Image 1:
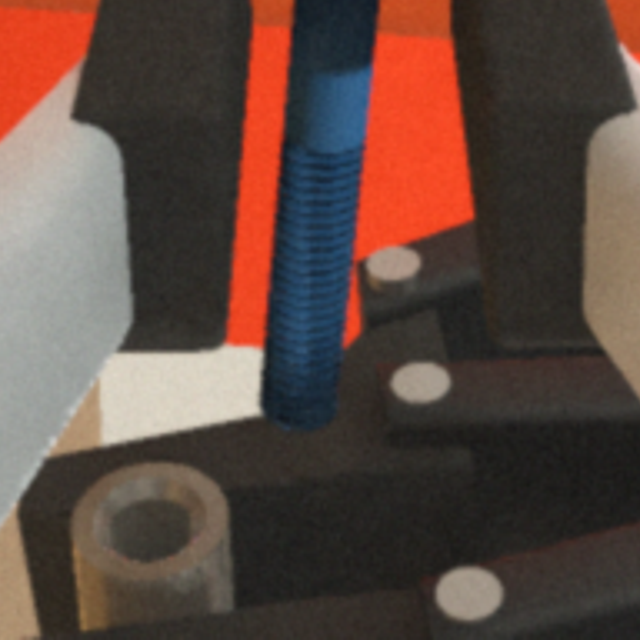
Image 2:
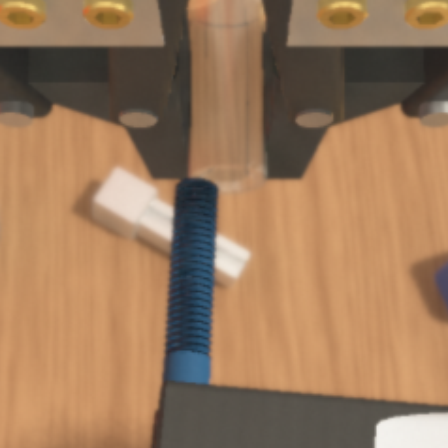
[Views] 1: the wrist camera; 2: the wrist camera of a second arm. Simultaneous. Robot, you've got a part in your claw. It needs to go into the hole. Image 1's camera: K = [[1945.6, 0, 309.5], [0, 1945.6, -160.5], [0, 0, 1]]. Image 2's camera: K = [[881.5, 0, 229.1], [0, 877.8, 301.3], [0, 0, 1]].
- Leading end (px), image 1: (297, 407)
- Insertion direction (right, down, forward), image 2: [-0.01, -0.97, 0.25]
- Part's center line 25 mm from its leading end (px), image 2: (186, 370)
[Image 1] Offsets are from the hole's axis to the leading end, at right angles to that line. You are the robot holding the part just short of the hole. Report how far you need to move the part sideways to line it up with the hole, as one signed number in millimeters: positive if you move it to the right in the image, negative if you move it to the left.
-11.2 mm
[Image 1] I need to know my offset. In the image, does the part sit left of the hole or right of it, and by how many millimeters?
Right of it, 11.2 mm
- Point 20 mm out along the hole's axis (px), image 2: (228, 314)
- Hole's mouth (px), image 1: (150, 519)
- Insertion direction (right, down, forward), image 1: [0.03, 0.90, 0.43]
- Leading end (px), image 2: (196, 187)
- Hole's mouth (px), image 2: (227, 180)
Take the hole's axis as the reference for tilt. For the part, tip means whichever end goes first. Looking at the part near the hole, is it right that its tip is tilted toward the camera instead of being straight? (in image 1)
Yes
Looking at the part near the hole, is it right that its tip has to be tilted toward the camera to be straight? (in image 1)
No
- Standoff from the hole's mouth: 0.56 cm
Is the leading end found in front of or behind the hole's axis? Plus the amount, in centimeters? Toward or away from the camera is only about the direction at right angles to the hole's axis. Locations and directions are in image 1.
Behind, 0.42 cm
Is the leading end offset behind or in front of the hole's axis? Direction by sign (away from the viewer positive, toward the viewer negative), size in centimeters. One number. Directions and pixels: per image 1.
0.42
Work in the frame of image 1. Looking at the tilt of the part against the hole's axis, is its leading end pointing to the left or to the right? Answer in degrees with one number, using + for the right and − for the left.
-6
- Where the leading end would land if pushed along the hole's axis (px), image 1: (299, 464)
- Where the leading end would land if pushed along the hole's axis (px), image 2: (196, 148)
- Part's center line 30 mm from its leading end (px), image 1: (332, 47)
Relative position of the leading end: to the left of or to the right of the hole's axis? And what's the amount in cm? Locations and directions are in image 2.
Left, 0.42 cm
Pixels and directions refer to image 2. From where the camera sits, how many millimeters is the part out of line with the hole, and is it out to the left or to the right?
4.2 mm, to the left
